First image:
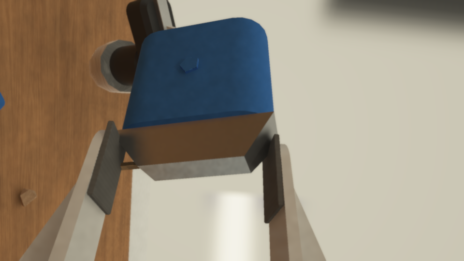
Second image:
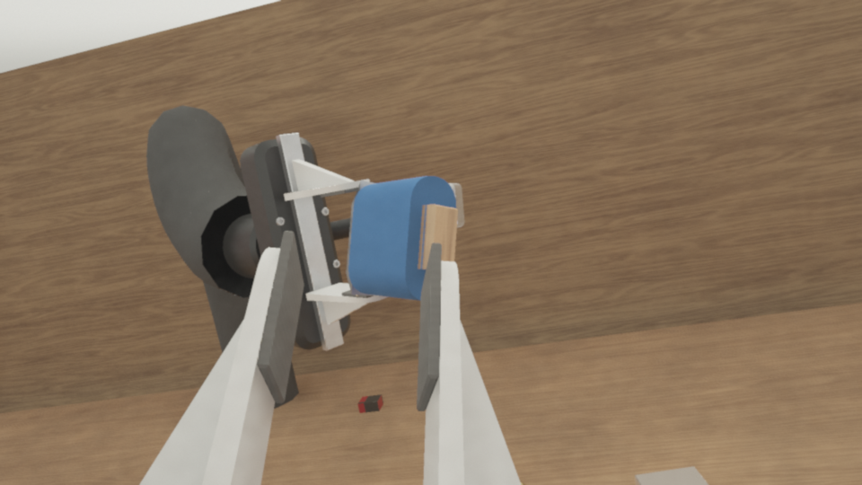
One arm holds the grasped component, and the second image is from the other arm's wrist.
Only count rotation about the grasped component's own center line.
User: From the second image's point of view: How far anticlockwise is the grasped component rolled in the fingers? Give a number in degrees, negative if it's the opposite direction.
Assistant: -19
